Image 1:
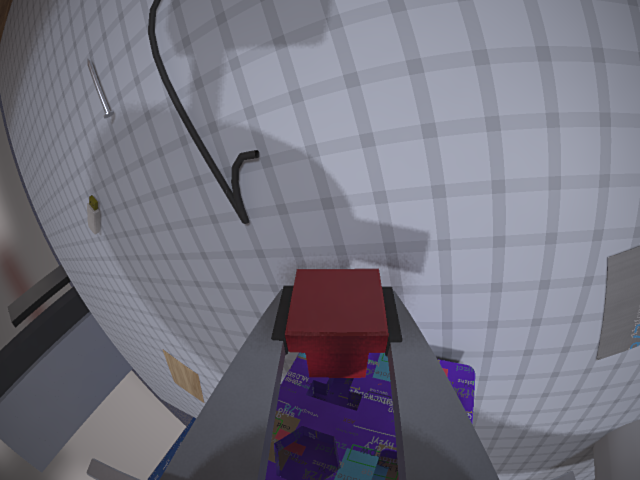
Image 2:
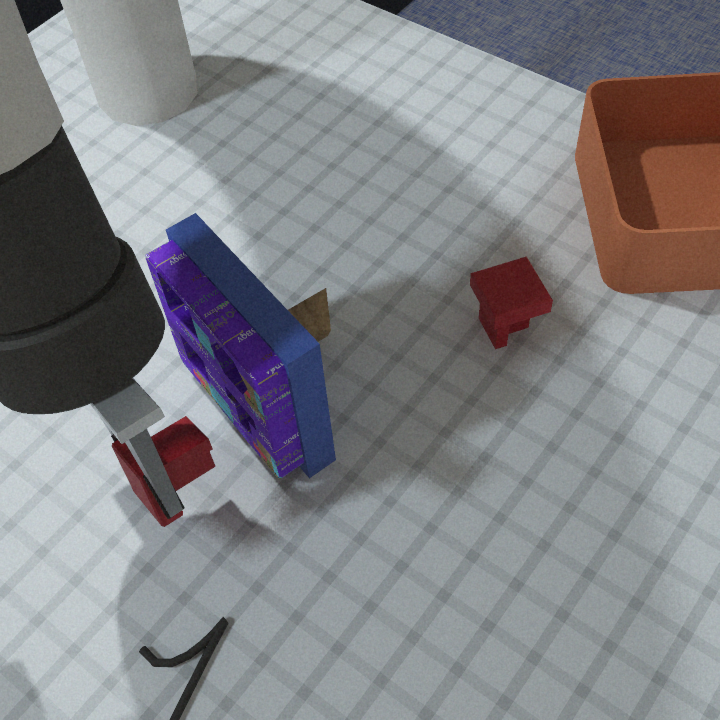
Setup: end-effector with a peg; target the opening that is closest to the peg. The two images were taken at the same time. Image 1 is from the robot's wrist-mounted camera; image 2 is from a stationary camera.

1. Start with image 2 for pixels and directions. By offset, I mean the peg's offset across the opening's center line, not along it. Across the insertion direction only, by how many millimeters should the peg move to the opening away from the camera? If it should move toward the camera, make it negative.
+1.0 mm
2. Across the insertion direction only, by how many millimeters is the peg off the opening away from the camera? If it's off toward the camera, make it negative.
-1.0 mm
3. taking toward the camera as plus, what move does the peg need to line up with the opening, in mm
-1.0 mm
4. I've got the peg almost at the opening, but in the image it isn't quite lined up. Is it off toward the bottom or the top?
bottom
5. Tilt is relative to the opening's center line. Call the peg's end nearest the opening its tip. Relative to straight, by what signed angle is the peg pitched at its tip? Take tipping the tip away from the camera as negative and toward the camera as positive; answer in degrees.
-3°
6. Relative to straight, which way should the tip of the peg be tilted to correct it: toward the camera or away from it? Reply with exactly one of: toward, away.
toward
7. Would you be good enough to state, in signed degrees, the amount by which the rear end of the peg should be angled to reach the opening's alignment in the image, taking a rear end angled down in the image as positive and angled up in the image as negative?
+2°
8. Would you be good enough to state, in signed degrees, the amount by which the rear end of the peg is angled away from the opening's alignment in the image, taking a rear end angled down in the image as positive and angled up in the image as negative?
-2°
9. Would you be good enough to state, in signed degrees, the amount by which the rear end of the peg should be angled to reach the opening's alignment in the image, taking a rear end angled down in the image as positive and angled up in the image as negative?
+2°
